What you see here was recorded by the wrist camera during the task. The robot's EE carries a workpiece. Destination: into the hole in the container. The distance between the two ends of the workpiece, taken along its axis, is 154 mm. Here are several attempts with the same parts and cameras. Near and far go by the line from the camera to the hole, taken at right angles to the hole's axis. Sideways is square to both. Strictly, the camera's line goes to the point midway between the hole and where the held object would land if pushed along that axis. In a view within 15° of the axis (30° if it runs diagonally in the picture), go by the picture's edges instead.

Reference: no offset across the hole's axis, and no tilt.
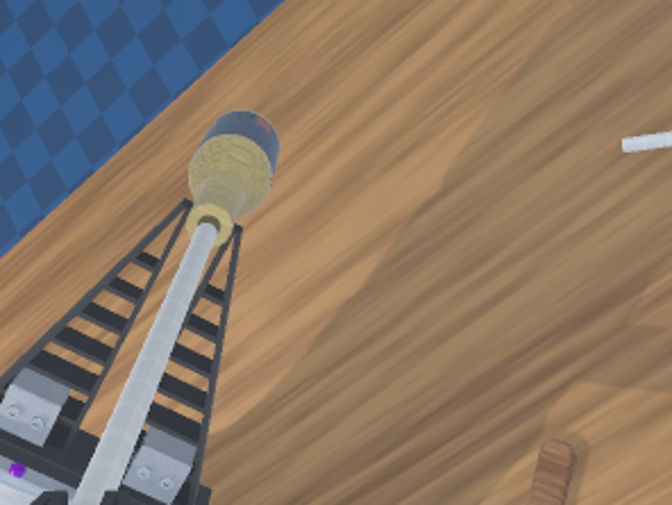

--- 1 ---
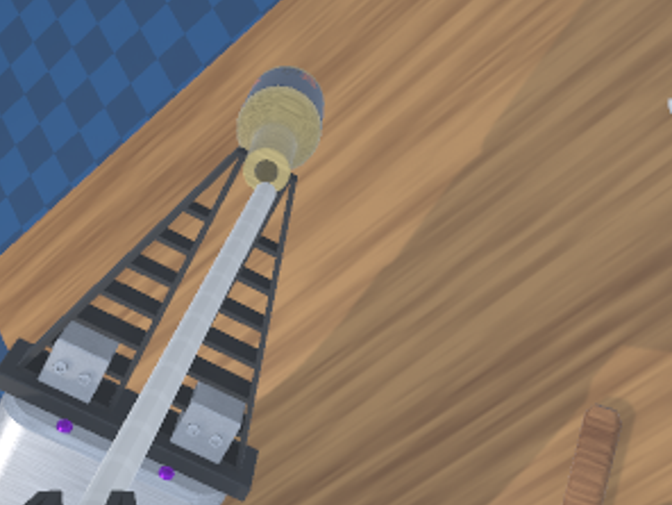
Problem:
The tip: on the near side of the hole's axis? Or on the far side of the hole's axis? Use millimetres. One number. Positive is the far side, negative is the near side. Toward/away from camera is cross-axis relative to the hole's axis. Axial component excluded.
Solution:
4.0
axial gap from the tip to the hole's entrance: 5.2 mm

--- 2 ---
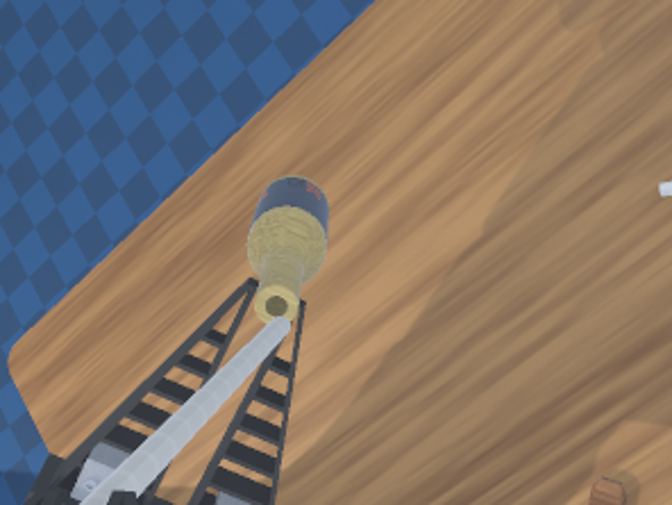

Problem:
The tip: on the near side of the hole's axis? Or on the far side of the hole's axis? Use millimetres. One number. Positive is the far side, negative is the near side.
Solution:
-0.5
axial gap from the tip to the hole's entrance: 14.1 mm

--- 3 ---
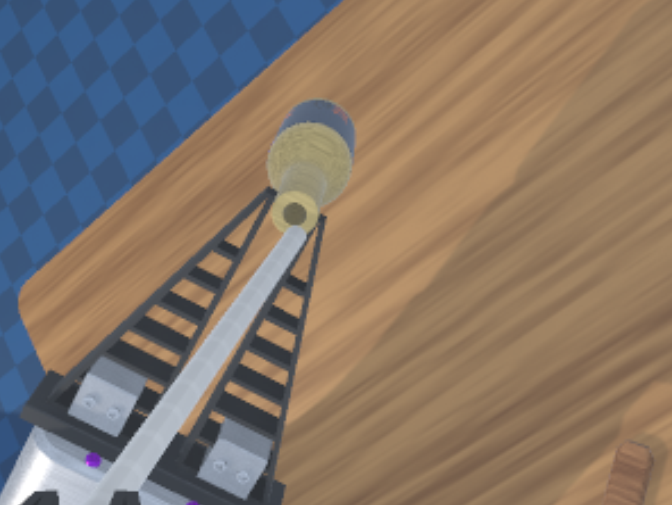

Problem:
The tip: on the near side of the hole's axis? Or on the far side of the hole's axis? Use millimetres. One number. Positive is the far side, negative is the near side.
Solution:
4.9
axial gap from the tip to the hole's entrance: 2.1 mm

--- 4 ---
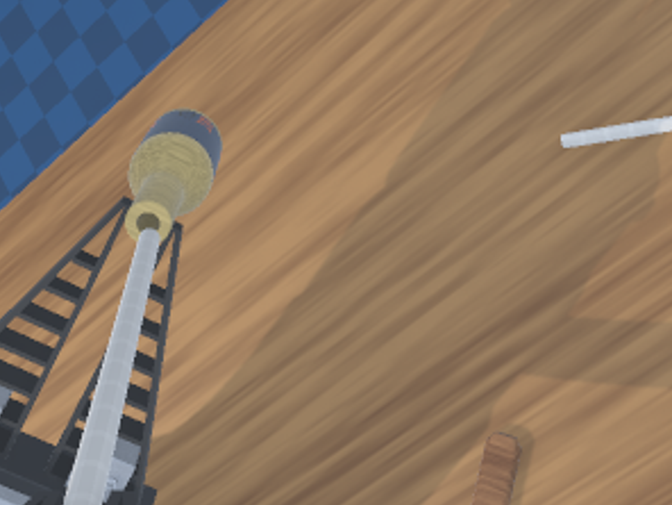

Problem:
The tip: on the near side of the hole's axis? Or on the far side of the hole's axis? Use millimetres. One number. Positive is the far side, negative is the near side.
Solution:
1.5
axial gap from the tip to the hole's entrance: 6.1 mm

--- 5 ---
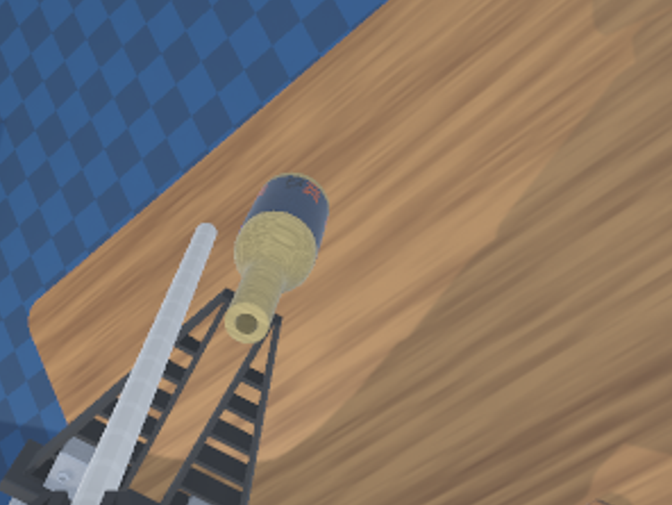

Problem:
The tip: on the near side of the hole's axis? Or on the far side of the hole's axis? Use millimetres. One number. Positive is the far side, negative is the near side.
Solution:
-20.5
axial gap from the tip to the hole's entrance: 1.2 mm

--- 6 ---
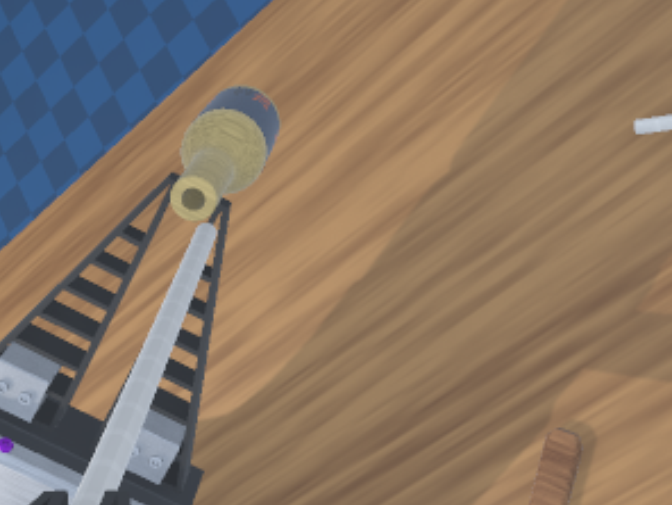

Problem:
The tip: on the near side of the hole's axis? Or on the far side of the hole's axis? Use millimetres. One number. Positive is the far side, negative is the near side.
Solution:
5.6
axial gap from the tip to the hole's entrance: 1.8 mm

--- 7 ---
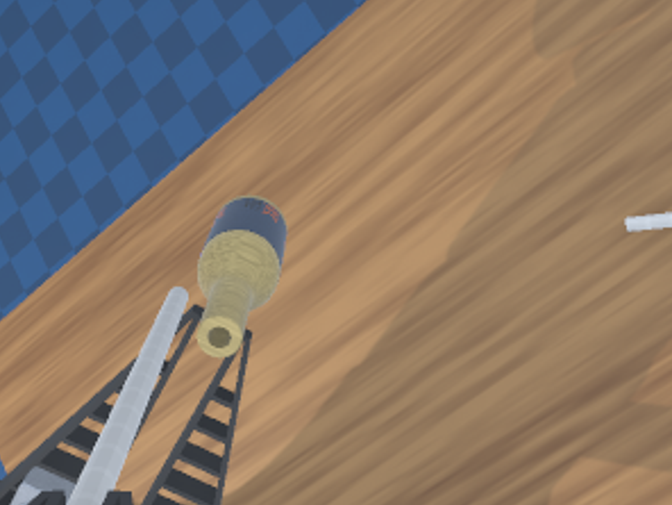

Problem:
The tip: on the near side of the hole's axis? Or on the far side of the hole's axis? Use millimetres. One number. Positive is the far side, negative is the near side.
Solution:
-8.1
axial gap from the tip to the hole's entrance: 0.9 mm
